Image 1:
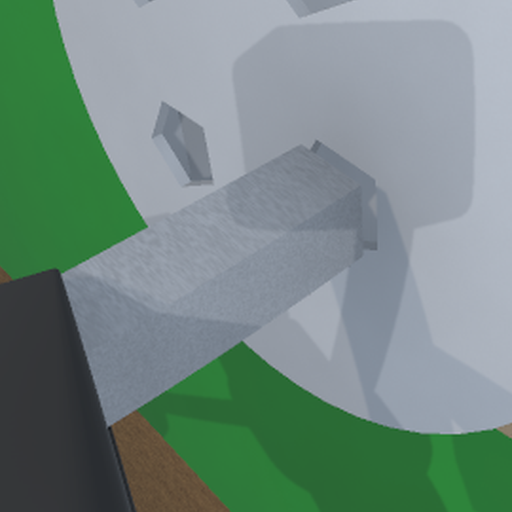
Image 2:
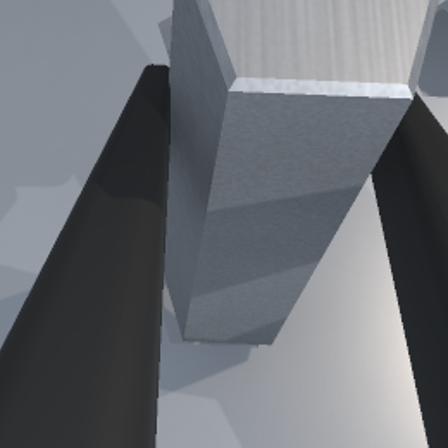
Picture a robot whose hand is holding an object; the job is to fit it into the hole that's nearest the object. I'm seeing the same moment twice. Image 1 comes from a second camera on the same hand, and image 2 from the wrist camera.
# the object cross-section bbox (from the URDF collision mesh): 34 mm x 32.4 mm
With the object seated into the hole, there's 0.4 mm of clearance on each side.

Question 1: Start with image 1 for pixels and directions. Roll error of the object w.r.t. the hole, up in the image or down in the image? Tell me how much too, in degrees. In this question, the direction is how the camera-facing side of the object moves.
0°

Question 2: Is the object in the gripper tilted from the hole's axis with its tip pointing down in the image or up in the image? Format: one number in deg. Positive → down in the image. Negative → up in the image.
0

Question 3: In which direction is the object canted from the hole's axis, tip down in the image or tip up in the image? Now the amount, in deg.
0°

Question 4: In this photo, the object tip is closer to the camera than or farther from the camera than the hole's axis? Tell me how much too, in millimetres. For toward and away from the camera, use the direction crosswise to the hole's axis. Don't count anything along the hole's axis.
closer, 3 mm

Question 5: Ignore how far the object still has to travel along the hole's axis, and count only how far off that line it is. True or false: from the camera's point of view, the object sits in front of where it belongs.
True

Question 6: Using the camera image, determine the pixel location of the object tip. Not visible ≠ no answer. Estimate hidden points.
(324, 204)

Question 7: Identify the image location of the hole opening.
(336, 200)

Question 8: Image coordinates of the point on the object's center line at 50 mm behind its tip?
(191, 285)

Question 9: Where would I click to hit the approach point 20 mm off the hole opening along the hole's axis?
(290, 229)

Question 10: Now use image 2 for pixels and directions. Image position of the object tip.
(226, 284)

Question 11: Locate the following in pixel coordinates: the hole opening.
(214, 285)

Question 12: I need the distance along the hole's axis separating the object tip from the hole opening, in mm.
7 mm

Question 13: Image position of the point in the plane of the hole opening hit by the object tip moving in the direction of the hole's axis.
(224, 291)

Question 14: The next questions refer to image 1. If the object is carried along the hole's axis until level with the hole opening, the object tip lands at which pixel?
(339, 194)
